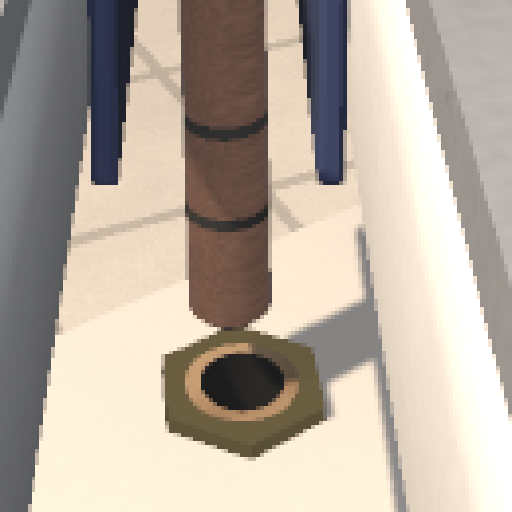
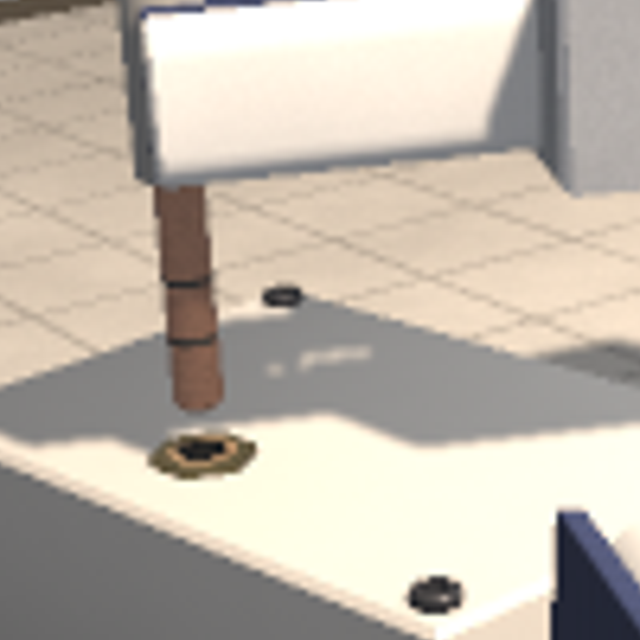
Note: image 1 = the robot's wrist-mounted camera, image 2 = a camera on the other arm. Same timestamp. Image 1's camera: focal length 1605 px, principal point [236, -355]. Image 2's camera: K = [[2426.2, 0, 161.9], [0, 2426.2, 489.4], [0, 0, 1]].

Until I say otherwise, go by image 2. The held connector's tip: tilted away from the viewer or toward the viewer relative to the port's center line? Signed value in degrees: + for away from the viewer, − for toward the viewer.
+1

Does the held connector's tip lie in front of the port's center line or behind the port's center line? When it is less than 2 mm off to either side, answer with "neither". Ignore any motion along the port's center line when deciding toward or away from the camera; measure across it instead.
neither
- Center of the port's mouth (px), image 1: [242, 381]
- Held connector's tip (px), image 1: [230, 311]
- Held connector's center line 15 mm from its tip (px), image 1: [225, 136]
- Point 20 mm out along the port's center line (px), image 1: [242, 151]
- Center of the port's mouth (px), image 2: [202, 451]
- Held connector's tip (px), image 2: [199, 406]
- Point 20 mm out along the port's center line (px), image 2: [188, 299]
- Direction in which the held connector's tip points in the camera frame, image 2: [0.09, 0.91, 0.40]
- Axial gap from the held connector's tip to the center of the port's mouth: 6.3 mm
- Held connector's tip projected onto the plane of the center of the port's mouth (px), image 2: [204, 453]
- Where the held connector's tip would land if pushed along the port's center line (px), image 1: [230, 382]
